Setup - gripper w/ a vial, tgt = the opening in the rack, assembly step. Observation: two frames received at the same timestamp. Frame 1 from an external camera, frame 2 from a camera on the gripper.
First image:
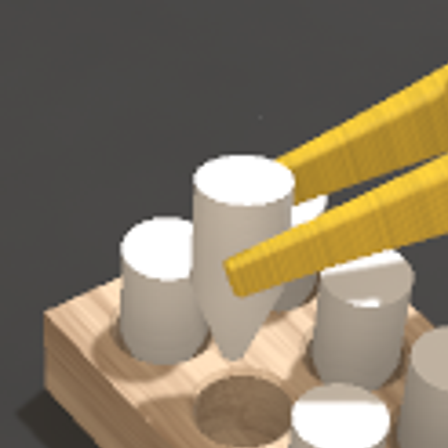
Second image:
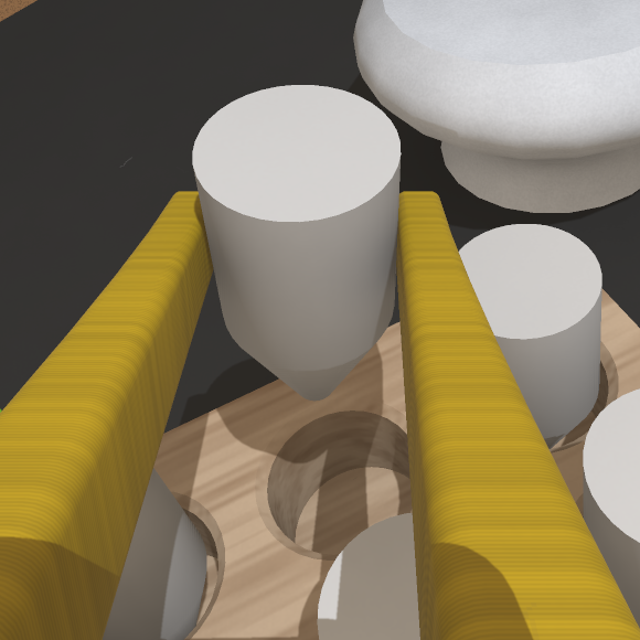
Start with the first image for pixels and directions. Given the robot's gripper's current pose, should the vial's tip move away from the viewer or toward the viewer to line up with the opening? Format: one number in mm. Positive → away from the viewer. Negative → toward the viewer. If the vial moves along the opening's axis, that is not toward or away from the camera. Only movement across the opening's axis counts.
1.7
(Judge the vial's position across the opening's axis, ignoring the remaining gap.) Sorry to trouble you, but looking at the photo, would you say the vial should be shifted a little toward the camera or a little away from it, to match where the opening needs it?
away
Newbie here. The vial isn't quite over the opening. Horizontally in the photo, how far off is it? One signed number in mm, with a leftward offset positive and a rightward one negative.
+5.1 mm
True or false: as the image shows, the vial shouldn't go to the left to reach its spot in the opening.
True
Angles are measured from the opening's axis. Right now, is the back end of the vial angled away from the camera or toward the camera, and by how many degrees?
Away from the camera, 11 degrees
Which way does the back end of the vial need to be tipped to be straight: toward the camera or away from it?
The back end needs to be tipped toward the camera.
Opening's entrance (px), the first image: [244, 406]
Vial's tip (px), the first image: [232, 354]
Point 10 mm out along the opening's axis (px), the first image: [246, 383]
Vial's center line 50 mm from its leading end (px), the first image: [242, 206]
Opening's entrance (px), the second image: [341, 473]
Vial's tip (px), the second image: [315, 384]
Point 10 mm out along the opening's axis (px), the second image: [331, 447]
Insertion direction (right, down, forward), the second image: [0.18, 0.70, 0.69]
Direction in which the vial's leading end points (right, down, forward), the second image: [0.00, 0.68, 0.73]
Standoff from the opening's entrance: 23.7 mm
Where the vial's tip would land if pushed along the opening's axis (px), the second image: [340, 450]
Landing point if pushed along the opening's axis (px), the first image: [227, 409]
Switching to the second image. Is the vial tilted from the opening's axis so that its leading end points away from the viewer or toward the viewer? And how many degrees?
Away, 5°
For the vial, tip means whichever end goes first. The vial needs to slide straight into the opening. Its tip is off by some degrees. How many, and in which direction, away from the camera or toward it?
5 degrees, away from the camera.
